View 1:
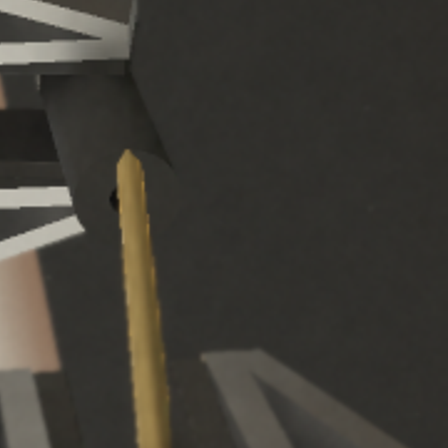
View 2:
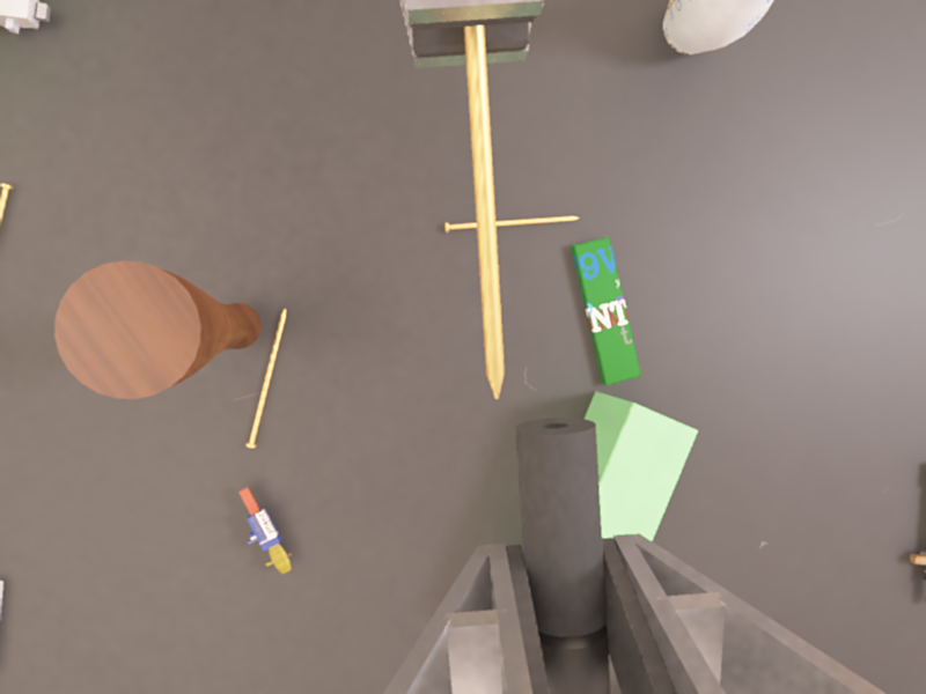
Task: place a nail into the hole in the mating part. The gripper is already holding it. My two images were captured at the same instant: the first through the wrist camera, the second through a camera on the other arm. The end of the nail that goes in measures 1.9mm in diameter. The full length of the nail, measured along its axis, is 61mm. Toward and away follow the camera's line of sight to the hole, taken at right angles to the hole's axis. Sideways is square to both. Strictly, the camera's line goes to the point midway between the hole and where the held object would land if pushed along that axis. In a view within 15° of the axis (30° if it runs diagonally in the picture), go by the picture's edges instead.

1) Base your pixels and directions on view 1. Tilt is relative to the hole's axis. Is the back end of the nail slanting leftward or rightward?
It slants leftward.

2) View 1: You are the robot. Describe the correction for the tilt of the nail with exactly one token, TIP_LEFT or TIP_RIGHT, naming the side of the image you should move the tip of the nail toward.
TIP_LEFT

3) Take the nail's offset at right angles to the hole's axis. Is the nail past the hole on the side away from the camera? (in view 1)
No

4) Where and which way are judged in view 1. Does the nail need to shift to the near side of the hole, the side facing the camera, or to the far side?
far

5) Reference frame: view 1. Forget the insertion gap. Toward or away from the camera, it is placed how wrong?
Too much toward the camera
